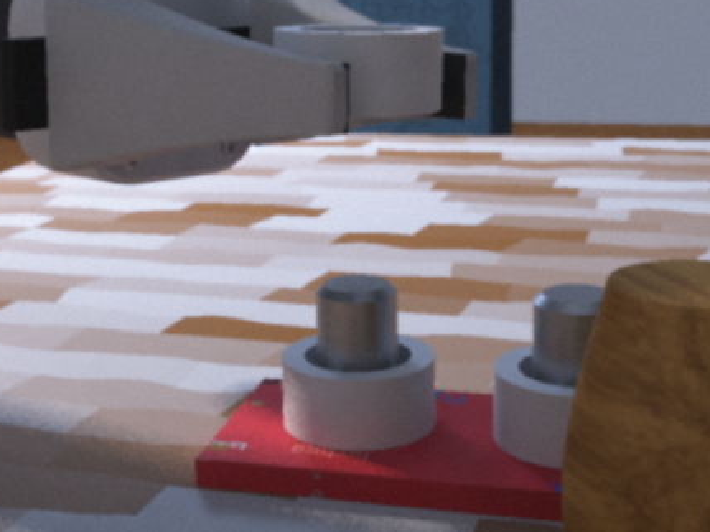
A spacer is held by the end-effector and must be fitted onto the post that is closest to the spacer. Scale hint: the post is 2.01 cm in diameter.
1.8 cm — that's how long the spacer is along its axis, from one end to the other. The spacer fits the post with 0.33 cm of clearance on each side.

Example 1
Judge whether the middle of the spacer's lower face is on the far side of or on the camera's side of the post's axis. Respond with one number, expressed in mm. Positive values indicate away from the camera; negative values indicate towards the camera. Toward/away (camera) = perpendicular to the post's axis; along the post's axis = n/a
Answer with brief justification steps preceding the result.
Lower end at (356,108), post at (356,283)
Gap along the axis ≈ 45.0 mm
Pushed straight on, it lands at (360,297)
Its miss has a component of 13.9 px towards the camera
Scale that way ≈ 1.16 px/mm
Offset = 13.9 / 1.16 = 12.0 mm
Answer: -12.0
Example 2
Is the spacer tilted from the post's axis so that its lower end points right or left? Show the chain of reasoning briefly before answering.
Lower end at (356,108)
10 mm back along its center line: (357,64)
If it were straight, that would be at (355,64)
The difference has a component of 1.7 px right
At about 4.43 px/mm, that's 1.7 / 4.43 = 0.4 mm
Its rear end leans asin(0.4 / 10) = 2° that way, so its lower end points left
Answer: Left
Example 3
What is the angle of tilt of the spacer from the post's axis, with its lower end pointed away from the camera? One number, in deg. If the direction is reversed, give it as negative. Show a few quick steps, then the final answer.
If it were straight, the spacer would be seen about 81° from end-on
It's seen about 84° from end-on
Its rear end leans 84 - 81 = 3° away from the camera, so its lower end points towards the camera
Answer: -3
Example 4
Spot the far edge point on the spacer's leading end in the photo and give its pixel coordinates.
(356,99)
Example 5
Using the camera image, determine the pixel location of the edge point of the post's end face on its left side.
(323,283)
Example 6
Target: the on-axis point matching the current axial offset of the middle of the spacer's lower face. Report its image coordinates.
(352,101)
